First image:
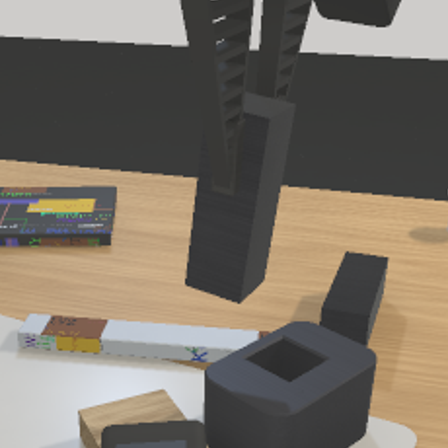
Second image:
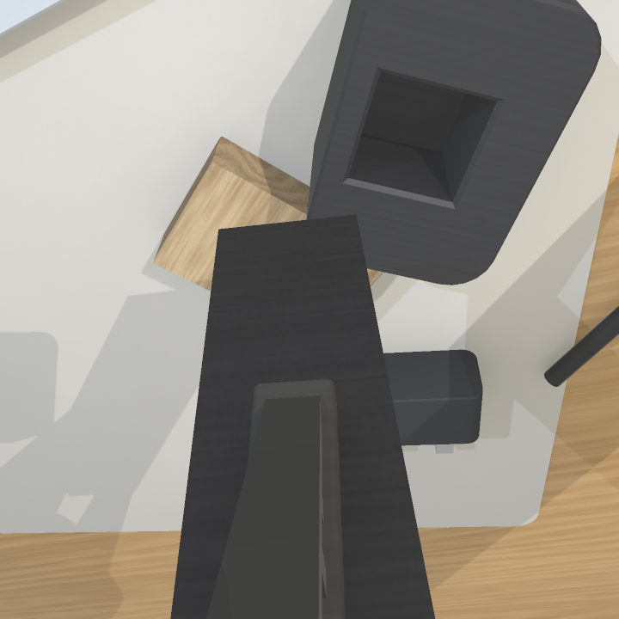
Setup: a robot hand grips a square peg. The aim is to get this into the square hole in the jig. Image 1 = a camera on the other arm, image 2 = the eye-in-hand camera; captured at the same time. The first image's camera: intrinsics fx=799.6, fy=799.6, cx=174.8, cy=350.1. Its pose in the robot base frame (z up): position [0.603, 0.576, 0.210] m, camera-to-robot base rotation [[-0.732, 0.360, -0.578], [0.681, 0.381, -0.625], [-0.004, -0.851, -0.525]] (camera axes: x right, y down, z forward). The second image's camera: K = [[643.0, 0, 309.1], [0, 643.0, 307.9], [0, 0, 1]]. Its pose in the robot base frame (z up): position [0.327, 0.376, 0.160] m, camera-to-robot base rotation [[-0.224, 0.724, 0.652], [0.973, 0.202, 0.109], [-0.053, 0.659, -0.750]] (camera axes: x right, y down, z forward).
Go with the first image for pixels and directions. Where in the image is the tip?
[225, 283]

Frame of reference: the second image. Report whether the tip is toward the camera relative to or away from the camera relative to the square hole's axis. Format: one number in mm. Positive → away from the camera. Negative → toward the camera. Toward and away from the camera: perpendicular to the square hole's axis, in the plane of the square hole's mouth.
9.1

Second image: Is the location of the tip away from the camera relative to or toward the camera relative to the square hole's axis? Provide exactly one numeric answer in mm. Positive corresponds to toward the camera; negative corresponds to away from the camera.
-9.1

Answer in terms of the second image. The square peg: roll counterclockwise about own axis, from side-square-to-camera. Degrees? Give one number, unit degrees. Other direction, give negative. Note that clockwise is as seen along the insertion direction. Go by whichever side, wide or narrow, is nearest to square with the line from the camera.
4

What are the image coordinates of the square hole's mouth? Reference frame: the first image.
[285, 357]

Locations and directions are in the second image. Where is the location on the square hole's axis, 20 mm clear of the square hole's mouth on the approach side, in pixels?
[427, 195]

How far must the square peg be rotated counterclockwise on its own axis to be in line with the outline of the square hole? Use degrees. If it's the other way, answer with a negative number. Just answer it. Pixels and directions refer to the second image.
-18

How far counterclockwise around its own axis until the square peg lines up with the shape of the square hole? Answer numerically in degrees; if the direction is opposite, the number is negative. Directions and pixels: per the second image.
-18

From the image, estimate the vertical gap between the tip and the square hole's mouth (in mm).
31.7 mm

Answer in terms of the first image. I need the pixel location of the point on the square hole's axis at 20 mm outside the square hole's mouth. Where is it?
[289, 314]

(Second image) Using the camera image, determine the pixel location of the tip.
[294, 277]

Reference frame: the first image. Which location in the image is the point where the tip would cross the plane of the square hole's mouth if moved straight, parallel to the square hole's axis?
[222, 352]

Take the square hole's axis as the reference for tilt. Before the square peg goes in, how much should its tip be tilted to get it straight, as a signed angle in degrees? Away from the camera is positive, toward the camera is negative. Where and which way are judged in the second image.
-2°

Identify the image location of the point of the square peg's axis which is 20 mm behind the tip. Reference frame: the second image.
[298, 353]

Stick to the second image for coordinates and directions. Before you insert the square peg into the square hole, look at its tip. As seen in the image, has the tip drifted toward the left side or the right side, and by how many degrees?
The left side, 6 degrees

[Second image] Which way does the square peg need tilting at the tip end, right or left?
Right

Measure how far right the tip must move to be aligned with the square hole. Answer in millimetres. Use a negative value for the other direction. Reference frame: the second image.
24.1

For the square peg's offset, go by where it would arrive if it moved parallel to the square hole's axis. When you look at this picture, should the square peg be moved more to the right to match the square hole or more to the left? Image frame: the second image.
right

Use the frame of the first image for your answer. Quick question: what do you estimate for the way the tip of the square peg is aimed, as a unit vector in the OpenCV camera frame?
[-0.10, 0.84, 0.54]

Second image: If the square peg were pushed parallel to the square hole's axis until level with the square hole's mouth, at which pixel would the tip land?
[305, 186]

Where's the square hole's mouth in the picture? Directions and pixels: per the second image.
[419, 143]

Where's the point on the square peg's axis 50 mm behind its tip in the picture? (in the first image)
[243, 159]
